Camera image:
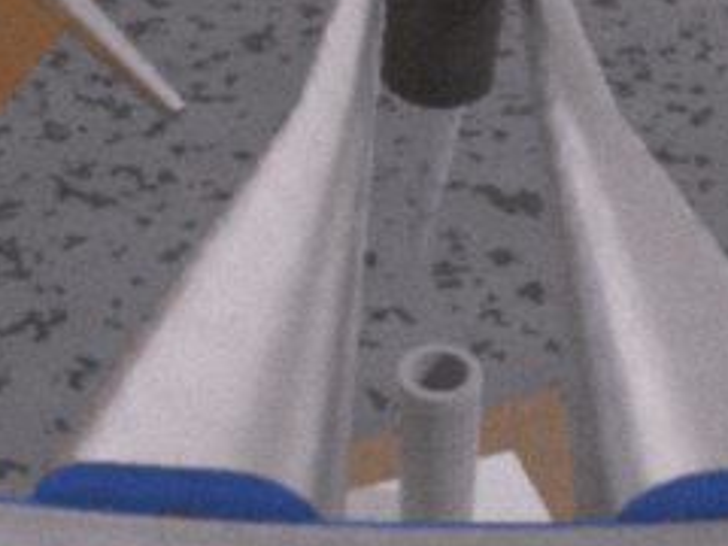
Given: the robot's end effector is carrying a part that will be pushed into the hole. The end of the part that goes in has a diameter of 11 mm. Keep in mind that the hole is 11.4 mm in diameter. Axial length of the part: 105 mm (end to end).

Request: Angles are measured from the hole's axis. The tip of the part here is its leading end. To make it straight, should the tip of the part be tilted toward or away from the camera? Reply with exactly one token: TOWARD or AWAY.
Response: TOWARD

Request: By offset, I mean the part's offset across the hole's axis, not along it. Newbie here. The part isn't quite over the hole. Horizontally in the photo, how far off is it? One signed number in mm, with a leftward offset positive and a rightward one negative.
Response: +4.4 mm

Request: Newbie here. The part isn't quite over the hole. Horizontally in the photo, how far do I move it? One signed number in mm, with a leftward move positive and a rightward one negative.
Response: -4.4 mm

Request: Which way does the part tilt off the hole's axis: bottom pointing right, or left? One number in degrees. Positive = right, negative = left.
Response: -4

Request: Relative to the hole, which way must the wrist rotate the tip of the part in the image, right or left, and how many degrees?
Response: Right, 4 degrees

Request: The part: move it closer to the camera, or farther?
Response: Closer

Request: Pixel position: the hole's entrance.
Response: (439, 371)

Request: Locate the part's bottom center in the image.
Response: (417, 257)

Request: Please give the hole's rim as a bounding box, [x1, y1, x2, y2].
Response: [410, 351, 469, 391]

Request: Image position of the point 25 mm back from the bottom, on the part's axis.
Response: (428, 149)

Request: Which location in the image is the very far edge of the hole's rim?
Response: (439, 351)

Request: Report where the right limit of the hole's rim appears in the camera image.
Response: (469, 371)

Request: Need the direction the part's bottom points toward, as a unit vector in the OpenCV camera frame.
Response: [-0.08, 0.85, 0.52]

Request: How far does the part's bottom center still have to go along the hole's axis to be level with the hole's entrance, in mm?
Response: 26.6 mm

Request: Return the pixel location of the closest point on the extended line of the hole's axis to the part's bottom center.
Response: (441, 263)

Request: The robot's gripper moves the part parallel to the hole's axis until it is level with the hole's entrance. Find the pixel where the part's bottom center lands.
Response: (416, 365)
